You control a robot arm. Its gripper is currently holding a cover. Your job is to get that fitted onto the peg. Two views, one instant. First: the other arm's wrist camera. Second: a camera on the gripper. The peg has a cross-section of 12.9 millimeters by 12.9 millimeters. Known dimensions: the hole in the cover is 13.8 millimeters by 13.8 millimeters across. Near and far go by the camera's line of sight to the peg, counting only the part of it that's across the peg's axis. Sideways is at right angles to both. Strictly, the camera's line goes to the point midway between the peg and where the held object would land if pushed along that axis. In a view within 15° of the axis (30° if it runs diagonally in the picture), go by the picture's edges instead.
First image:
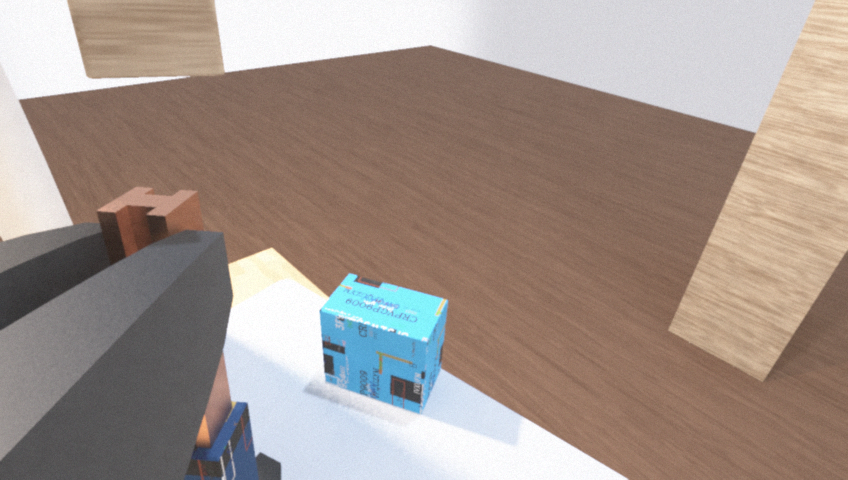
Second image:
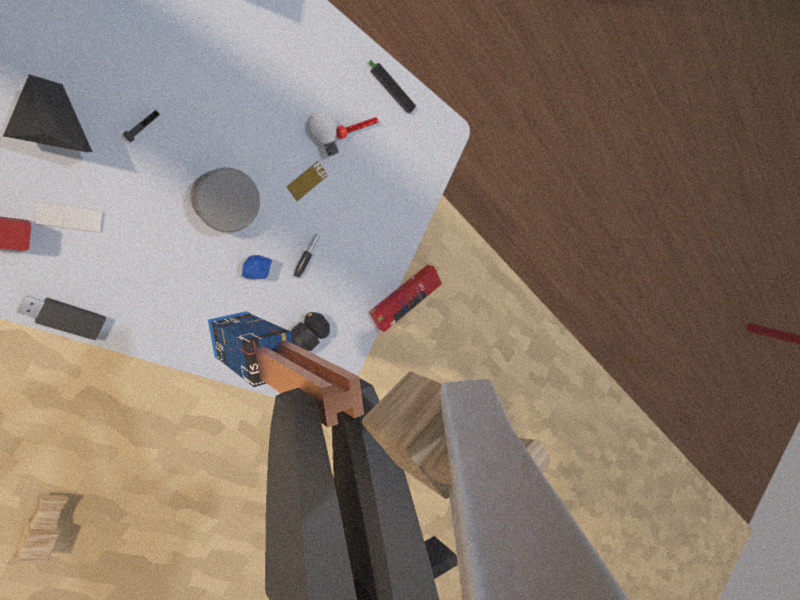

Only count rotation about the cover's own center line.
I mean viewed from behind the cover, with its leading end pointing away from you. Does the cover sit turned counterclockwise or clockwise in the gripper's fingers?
Counterclockwise
